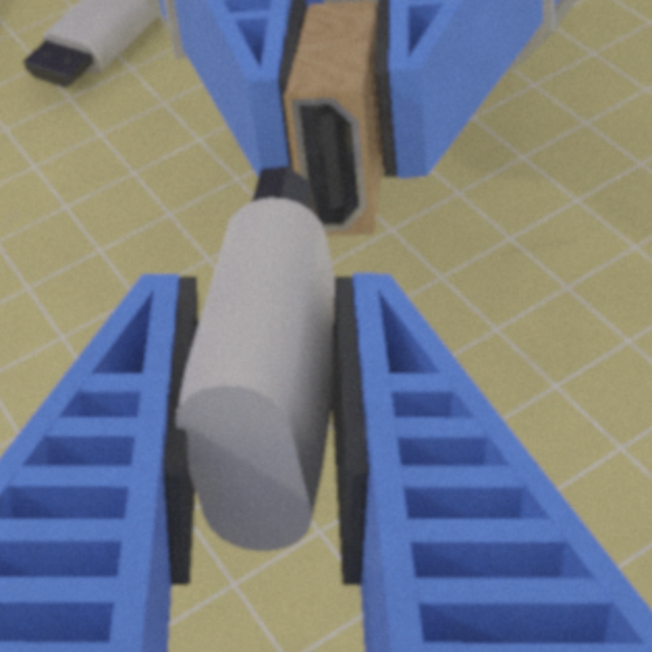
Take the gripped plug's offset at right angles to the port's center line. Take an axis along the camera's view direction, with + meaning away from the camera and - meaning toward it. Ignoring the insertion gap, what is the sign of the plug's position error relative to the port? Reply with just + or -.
+
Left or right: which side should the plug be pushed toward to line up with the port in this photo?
right
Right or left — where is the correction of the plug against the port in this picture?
Right
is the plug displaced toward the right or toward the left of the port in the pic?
toward the left
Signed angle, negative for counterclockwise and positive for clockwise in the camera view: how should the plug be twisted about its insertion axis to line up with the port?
5°
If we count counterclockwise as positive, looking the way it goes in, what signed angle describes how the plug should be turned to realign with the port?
-5°
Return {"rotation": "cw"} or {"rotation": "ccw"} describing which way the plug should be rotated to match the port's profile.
{"rotation": "cw"}
